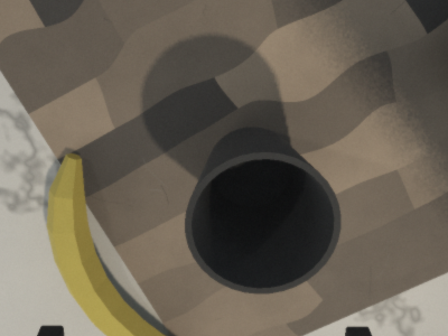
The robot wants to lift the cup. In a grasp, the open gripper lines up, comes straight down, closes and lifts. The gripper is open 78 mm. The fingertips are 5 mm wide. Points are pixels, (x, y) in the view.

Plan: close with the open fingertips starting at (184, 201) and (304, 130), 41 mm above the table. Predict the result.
It's held firmly, and lifts cleanly.
